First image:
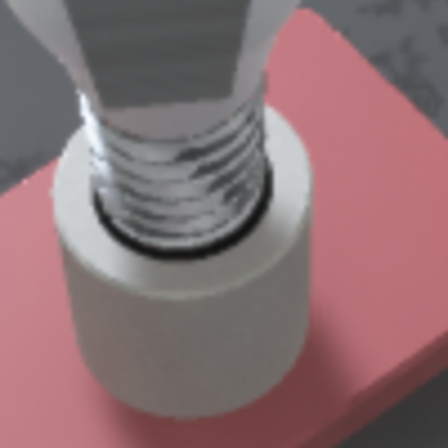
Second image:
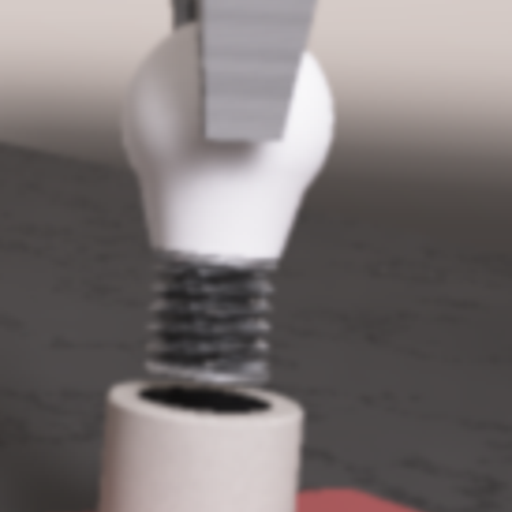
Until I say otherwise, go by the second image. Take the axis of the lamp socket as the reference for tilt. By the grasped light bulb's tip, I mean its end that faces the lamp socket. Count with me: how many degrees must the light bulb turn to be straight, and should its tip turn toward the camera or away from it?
4 degrees, away from the camera.
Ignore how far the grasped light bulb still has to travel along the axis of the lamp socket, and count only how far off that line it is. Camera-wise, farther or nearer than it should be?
Farther
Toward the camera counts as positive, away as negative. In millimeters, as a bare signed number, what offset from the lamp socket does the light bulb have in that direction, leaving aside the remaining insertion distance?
-1.3
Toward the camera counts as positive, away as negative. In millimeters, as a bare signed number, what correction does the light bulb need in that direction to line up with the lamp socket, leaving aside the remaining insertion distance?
1.3
